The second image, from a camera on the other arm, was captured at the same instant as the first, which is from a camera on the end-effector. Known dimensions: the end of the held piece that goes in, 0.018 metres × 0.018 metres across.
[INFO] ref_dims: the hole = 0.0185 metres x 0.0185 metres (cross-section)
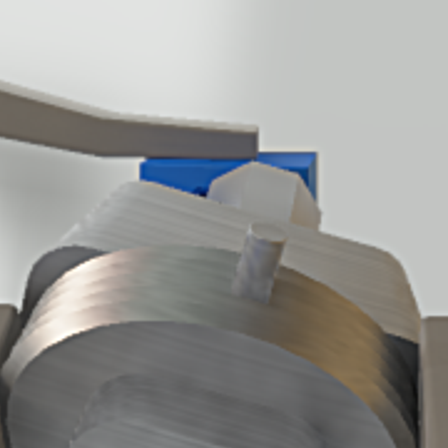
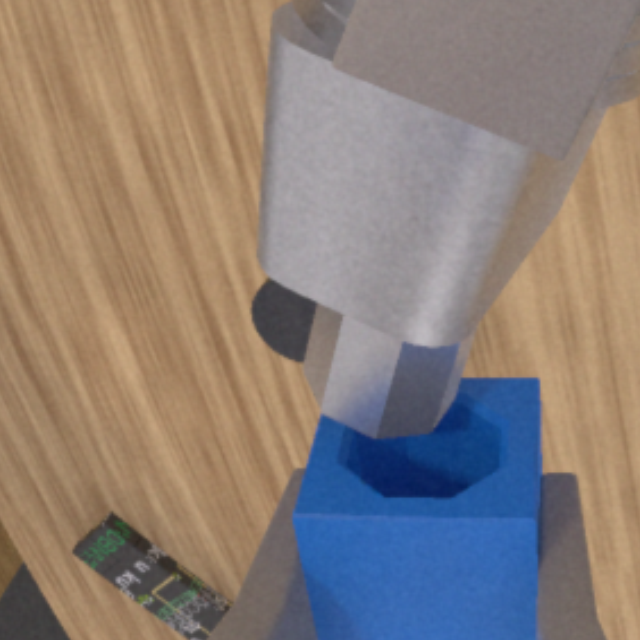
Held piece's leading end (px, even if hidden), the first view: x=261, y=214
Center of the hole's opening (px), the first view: x=223, y=249
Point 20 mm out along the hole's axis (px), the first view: x=206, y=271
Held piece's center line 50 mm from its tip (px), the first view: x=221, y=381
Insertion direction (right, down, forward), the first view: [-0.02, 0.06, 1.00]
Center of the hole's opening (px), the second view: x=424, y=442
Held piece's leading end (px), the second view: x=377, y=390
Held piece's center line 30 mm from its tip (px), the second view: x=433, y=189
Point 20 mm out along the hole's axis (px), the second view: x=411, y=304
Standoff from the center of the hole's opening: 2.9 mm
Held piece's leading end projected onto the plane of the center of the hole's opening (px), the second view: x=379, y=408
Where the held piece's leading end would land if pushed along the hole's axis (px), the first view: x=263, y=212

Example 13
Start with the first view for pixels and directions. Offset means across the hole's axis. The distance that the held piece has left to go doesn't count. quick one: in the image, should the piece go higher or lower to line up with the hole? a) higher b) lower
b

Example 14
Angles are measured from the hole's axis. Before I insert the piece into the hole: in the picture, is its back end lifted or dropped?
Dropped

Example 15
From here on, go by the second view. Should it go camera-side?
Yes.

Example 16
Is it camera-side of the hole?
No.
